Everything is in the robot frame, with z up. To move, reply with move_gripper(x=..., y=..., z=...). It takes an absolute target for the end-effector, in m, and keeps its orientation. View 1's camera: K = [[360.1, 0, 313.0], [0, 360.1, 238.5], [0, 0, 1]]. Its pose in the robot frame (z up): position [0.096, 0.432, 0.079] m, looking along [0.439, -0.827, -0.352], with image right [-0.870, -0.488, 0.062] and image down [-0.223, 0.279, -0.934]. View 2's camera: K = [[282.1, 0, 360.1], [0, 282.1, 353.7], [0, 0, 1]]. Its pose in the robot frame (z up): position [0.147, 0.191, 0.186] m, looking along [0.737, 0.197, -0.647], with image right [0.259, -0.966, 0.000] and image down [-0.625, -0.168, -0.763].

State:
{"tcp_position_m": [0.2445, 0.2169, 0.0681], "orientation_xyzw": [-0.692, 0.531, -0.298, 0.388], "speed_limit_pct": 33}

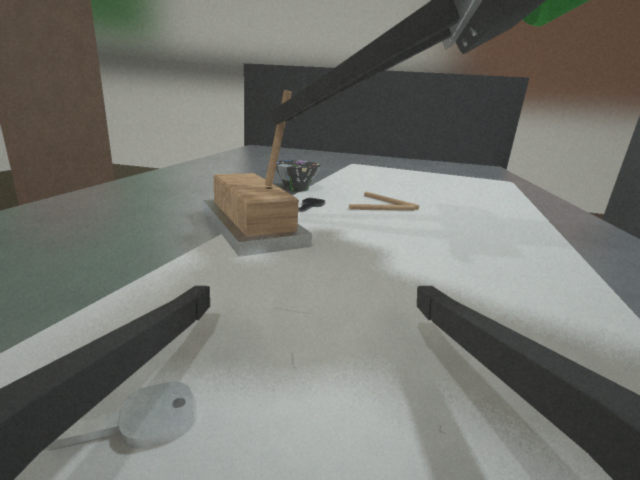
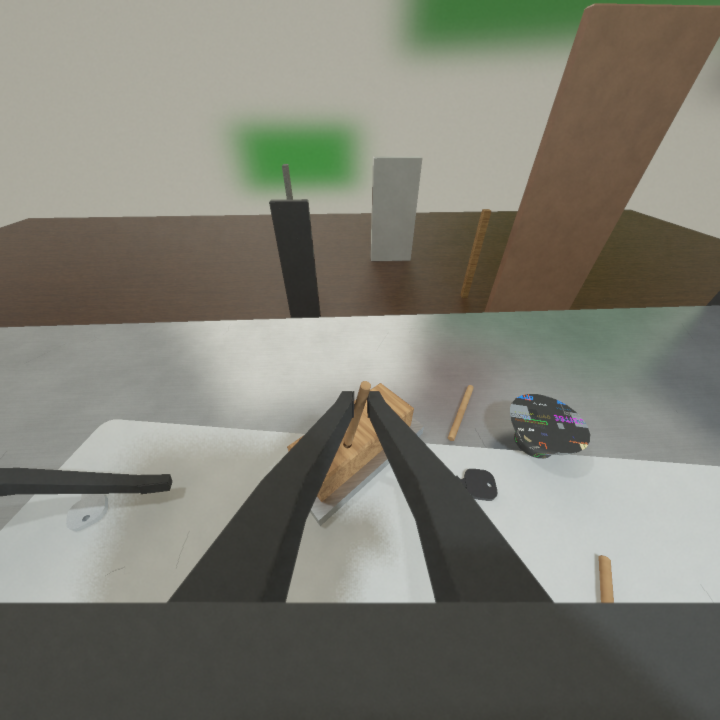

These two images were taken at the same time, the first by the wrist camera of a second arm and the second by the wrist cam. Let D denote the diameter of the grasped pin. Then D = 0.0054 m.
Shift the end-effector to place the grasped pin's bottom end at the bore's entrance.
move_gripper(x=0.2436, y=0.2171, z=0.0664)
